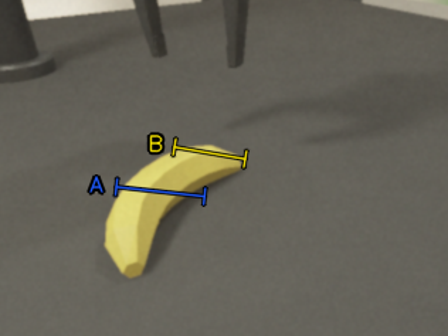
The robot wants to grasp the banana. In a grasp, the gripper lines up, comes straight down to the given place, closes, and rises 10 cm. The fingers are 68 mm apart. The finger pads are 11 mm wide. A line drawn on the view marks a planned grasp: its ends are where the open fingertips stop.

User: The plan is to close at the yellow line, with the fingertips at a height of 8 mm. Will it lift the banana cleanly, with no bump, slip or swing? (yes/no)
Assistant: no
